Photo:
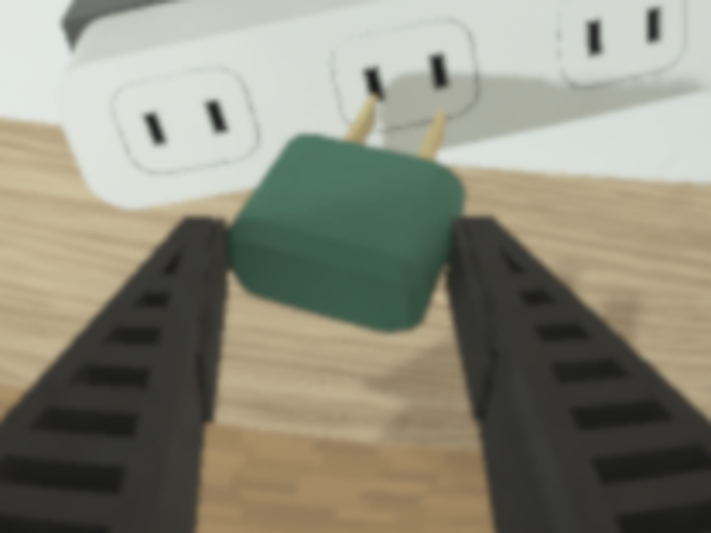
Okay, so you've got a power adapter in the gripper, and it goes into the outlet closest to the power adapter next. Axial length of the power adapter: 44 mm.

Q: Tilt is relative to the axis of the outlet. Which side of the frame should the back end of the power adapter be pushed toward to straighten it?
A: Right
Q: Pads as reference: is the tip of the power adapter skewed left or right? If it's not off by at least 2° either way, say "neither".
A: Right
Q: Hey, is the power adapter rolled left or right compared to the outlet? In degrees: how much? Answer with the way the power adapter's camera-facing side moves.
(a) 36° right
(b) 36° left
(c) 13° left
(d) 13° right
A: d
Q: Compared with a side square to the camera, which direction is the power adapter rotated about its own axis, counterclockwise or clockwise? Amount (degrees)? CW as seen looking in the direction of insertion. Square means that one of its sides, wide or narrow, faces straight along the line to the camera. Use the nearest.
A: Counterclockwise, 18°
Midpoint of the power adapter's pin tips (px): [407, 116]
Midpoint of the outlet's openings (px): [406, 78]
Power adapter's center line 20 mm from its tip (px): [372, 184]
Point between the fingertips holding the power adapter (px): [338, 252]
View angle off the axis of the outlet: 30°
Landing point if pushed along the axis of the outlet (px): [398, 80]
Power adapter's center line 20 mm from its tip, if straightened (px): [422, 182]
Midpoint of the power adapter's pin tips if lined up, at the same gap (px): [415, 114]
